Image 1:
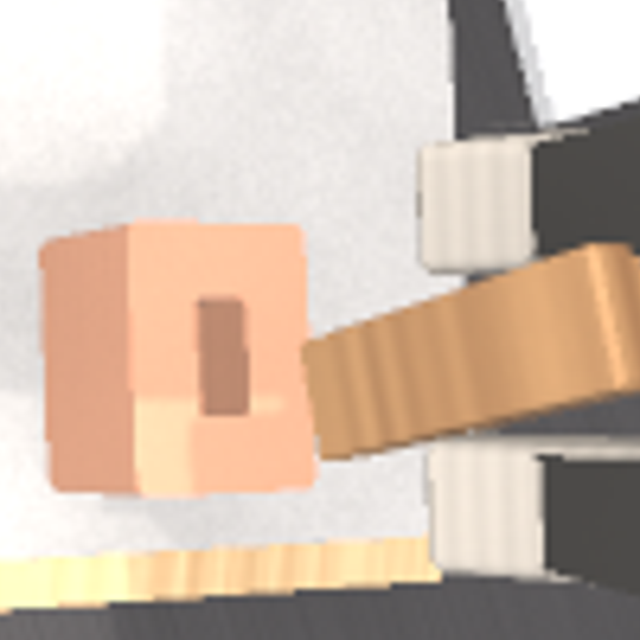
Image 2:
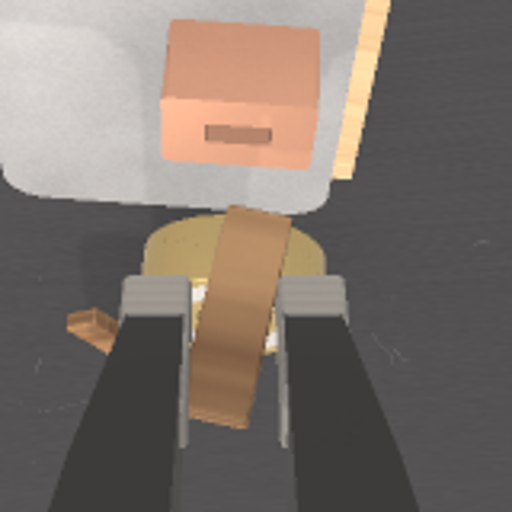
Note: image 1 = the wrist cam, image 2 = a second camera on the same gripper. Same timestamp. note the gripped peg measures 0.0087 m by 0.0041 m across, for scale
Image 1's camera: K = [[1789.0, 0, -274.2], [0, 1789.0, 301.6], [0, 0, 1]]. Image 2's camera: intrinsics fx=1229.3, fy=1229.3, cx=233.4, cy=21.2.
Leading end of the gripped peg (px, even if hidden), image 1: x=328, y=401
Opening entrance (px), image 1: x=222, y=357
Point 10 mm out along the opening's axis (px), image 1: x=305, y=351
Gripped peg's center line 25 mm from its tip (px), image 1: x=599, y=323
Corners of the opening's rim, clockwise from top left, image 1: x=194, y=297, x=245, y=298, x=250, y=416, x=199, y=417
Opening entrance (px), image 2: x=237, y=135
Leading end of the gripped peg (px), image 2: x=260, y=215
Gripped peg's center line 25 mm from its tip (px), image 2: x=216, y=397
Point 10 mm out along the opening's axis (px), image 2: x=233, y=199
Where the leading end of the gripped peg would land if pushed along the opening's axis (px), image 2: x=264, y=136
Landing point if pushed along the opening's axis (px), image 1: x=225, y=404

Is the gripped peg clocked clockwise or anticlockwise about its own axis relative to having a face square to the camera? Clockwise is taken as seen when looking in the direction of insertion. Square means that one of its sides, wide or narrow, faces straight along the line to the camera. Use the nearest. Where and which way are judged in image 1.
Clockwise

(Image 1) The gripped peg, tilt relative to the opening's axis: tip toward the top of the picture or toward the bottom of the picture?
Down

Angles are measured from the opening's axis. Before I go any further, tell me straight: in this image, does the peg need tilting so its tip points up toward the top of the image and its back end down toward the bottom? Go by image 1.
Yes

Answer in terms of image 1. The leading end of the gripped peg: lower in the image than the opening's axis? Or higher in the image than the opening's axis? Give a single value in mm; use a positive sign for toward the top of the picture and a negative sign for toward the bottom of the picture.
-4

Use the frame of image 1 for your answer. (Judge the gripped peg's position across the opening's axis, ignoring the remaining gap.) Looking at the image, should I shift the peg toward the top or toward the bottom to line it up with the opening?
Shift it toward the top of the image.
